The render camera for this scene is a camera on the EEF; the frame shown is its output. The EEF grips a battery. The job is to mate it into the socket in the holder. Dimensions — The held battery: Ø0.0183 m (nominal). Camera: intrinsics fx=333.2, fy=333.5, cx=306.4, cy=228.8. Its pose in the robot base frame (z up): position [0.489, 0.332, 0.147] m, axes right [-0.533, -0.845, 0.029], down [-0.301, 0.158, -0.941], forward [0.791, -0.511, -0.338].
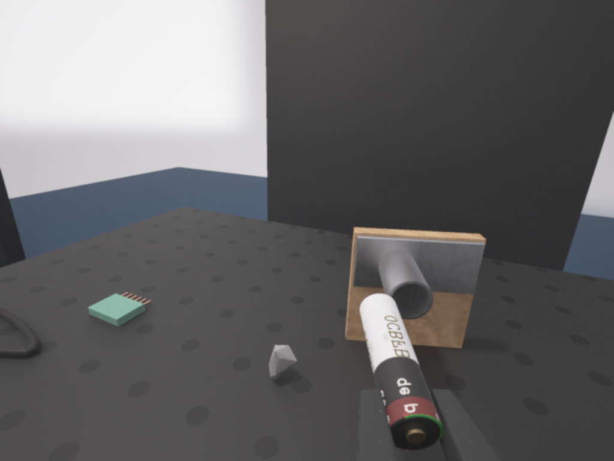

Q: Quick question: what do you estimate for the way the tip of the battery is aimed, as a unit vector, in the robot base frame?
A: [0.84, -0.53, 0.09]
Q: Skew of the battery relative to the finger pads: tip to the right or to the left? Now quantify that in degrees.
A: 0°
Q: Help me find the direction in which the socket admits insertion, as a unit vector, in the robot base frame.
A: [0.80, -0.60, 0.00]
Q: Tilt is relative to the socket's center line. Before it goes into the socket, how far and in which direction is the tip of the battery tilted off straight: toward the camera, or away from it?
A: 6° toward the camera
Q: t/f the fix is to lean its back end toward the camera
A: true
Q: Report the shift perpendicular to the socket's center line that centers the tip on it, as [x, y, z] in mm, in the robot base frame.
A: [-9.5, -12.7, 4.8]
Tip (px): [377, 308]
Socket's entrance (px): [410, 300]
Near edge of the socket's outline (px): [405, 284]
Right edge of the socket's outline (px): [429, 295]
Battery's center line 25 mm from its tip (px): [388, 344]
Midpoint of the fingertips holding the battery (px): [404, 396]
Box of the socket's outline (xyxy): [390, 283, 430, 317]
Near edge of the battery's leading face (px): [373, 294]
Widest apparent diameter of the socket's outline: 40 px
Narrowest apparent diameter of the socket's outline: 33 px
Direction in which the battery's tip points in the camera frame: [0.00, -0.42, 0.91]
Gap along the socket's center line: 1.1 mm
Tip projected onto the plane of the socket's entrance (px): [377, 306]
